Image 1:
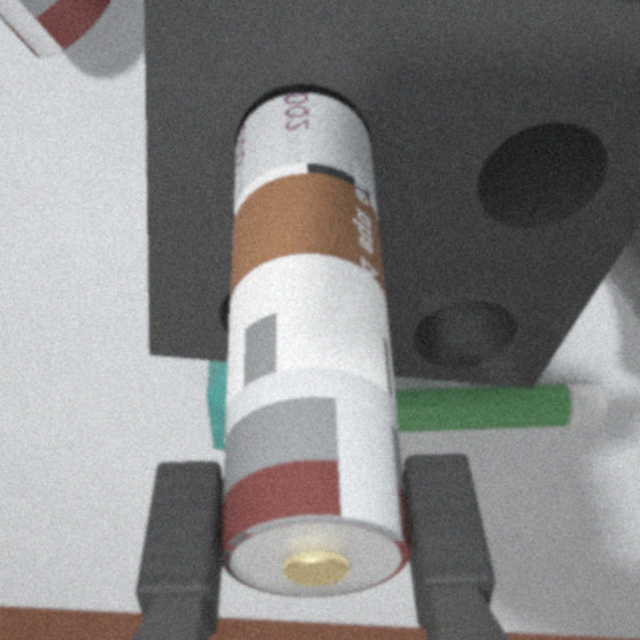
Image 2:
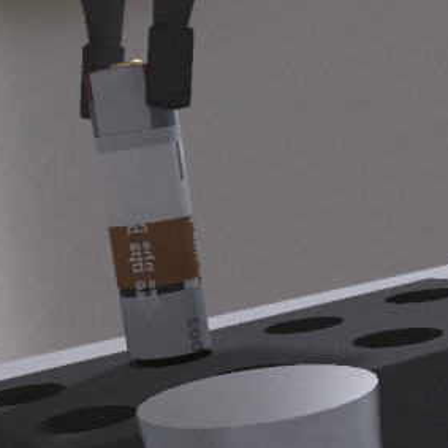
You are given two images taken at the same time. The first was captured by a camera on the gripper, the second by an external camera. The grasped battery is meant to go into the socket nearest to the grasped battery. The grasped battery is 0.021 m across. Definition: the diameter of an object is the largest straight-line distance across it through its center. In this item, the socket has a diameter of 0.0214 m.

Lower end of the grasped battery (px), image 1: x=303, y=153
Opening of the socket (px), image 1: x=303, y=146
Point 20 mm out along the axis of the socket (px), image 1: x=306, y=235
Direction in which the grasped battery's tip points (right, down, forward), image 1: [-0.04, -0.85, 0.53]
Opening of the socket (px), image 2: x=170, y=357
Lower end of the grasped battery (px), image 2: x=169, y=350
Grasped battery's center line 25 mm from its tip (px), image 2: x=154, y=252
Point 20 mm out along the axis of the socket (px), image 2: x=158, y=279
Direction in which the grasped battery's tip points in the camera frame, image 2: [0.15, 0.98, 0.17]
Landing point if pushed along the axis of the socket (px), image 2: x=170, y=357
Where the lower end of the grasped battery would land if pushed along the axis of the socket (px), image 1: x=303, y=145
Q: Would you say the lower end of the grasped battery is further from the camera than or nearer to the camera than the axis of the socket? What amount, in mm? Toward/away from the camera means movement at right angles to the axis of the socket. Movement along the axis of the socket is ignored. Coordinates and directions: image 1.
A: Nearer, 0.1 mm
